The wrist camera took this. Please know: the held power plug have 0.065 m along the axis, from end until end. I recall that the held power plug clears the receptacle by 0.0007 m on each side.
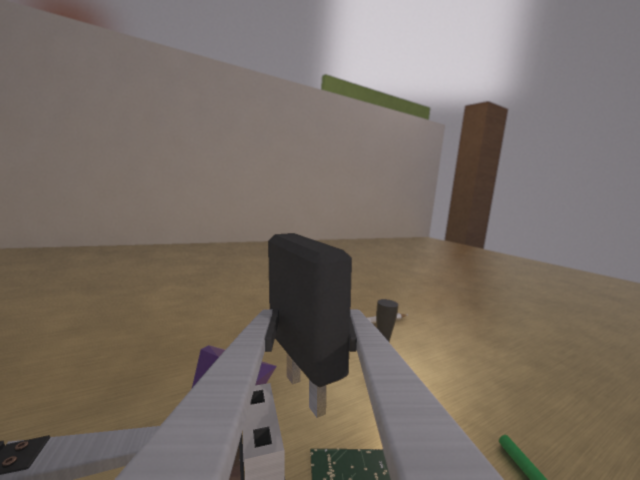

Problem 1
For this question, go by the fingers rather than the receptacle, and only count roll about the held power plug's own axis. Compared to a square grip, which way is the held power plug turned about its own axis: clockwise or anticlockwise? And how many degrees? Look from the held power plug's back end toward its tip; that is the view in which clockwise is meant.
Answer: 28° anticlockwise
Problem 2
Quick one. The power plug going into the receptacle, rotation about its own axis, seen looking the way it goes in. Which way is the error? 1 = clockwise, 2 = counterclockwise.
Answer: 2
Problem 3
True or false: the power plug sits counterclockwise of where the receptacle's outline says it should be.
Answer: True.
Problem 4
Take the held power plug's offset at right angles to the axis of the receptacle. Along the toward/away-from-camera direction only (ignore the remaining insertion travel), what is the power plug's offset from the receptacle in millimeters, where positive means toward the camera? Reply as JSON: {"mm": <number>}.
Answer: {"mm": -3.1}
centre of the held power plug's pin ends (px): (304, 394)
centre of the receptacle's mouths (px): (259, 415)
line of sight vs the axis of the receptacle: 50°
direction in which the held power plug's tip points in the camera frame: [-0.01, 0.98, 0.18]
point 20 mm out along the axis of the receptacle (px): (258, 369)
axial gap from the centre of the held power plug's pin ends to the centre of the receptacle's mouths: 5.2 mm
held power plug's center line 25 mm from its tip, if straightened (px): (304, 339)
